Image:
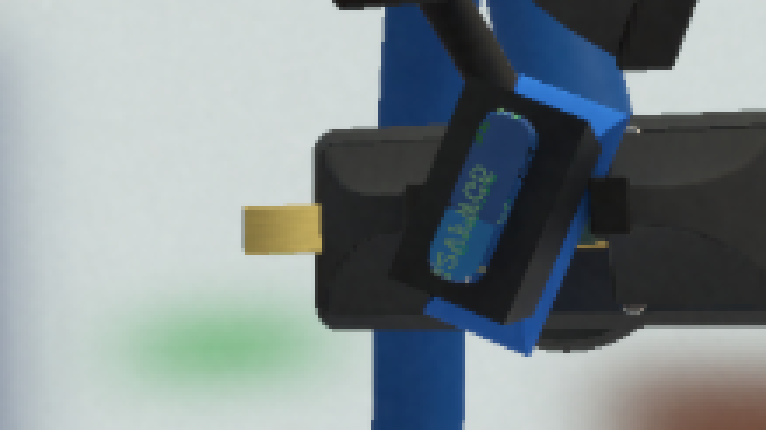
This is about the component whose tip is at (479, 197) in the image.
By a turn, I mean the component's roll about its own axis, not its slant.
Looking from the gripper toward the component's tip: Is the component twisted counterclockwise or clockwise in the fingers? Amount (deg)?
Counterclockwise, 24°
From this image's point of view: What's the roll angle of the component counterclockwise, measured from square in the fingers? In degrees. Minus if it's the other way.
-24
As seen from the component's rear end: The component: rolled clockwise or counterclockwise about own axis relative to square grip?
Counterclockwise
